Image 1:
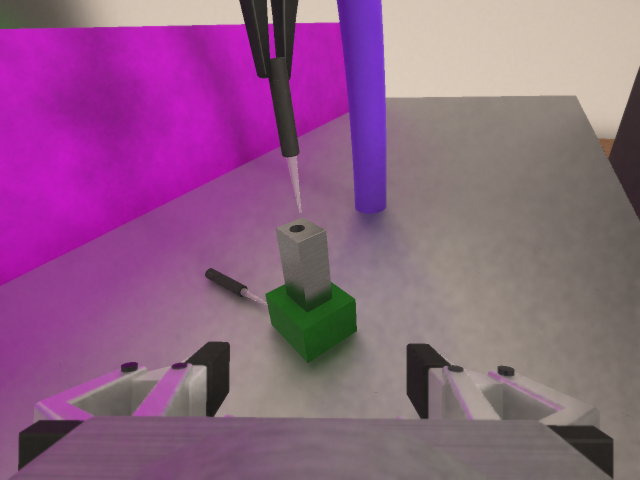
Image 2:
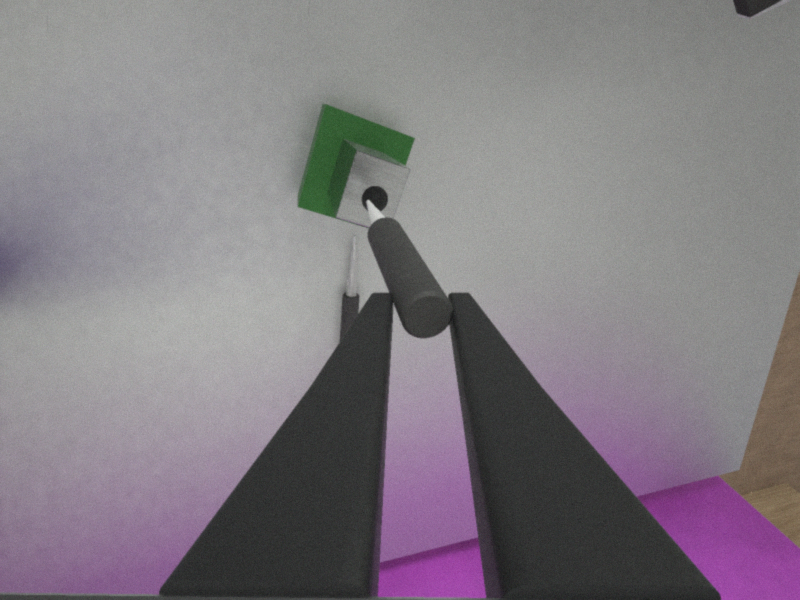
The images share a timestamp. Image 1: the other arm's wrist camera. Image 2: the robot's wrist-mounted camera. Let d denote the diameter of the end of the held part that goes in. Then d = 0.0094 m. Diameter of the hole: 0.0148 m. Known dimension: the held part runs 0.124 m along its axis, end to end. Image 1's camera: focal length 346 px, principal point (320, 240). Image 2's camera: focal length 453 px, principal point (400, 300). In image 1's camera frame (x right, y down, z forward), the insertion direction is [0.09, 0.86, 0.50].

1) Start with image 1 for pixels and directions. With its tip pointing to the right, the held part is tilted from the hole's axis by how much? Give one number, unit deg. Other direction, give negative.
+2

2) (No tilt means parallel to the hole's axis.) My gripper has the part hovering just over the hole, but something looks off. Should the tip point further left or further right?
Further left.

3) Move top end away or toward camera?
toward

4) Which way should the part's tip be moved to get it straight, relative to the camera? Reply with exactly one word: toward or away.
away

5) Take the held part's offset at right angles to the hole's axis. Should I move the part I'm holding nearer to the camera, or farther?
I should move it nearer.

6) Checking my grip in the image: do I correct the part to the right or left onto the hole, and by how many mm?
Left, 4.9 mm

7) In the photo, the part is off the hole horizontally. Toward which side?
The right side
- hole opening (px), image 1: (297, 228)
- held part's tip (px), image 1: (300, 212)
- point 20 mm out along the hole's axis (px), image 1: (294, 208)
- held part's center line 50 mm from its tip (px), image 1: (291, 157)
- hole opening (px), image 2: (374, 199)
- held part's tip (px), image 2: (368, 201)
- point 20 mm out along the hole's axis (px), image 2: (381, 207)
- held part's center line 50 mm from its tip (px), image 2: (384, 232)
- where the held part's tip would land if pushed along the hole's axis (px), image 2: (364, 196)
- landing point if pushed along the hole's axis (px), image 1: (302, 226)

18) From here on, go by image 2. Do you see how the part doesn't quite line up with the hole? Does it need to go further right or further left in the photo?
It needs to go further right.
